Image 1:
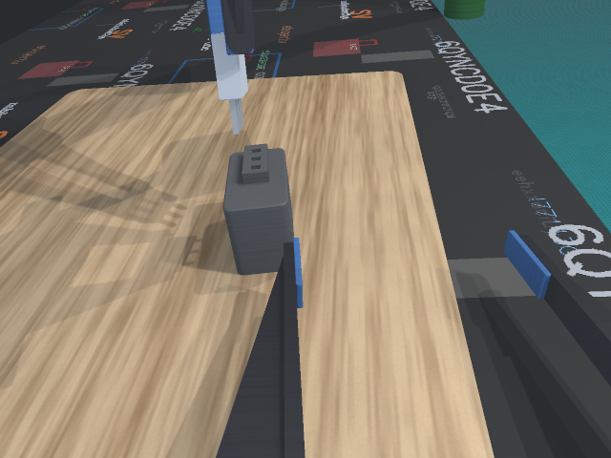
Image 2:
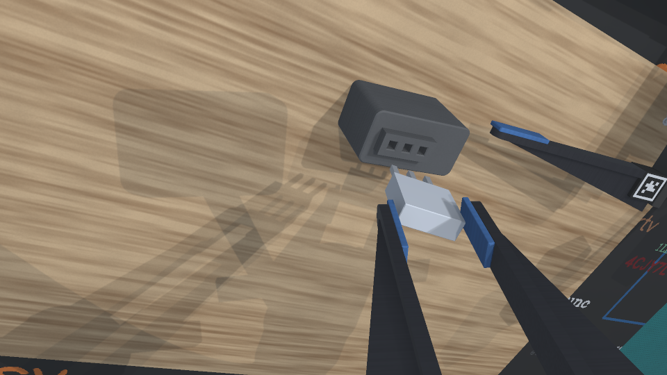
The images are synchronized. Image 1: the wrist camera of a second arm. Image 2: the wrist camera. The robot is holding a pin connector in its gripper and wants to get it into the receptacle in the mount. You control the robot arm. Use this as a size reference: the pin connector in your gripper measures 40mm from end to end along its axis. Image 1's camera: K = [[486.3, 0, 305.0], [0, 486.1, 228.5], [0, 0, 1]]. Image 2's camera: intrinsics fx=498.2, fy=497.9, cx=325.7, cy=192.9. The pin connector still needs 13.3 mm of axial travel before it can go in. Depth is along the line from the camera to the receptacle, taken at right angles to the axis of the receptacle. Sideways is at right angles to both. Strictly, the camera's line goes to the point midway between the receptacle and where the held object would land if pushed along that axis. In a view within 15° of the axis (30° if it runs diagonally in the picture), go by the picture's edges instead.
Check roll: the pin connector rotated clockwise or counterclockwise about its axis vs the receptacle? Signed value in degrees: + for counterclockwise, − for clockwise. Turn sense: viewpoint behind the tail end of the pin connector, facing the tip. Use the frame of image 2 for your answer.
-3

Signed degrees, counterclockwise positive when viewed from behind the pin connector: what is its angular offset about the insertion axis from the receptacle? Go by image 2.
-3

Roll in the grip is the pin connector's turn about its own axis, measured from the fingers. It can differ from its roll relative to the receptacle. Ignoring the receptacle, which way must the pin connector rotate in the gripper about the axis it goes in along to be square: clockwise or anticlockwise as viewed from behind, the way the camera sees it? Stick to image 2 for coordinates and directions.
anticlockwise

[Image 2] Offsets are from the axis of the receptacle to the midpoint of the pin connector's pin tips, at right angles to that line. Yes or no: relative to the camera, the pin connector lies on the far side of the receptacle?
Yes

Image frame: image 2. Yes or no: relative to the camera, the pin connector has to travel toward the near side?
Yes

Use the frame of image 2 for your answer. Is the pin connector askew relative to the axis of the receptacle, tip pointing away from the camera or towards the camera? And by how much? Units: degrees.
12° away

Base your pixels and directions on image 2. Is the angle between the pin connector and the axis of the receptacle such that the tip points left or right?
Right

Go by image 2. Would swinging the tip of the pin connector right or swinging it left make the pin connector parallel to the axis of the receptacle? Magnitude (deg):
6° left
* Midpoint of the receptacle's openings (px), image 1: (255, 157)
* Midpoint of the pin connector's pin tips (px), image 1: (238, 129)
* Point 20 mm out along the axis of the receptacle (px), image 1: (248, 116)
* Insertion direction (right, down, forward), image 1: [0.09, 0.80, 0.59]
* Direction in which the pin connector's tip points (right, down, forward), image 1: [0.07, 0.92, 0.39]
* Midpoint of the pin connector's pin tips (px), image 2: (409, 173)
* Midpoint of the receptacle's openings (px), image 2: (407, 148)
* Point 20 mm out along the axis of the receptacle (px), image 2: (425, 172)
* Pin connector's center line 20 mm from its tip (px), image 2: (419, 196)
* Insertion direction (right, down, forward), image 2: [-0.26, -0.56, 0.79]
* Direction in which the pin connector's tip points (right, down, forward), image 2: [-0.05, -0.50, 0.87]
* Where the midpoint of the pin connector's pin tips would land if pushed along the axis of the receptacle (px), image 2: (398, 157)
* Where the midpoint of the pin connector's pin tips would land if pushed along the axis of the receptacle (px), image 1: (243, 156)

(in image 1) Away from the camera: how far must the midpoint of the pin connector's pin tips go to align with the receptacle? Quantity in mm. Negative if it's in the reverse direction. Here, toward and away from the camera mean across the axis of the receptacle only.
-3

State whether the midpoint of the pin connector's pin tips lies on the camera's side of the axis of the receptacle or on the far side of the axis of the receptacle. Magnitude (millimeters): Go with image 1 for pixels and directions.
3 mm to the far side

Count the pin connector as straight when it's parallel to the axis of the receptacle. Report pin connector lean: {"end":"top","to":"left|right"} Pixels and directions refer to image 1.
{"end":"top","to":"right"}

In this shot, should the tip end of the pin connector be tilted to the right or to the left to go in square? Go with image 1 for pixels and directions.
It should be tilted to the right.
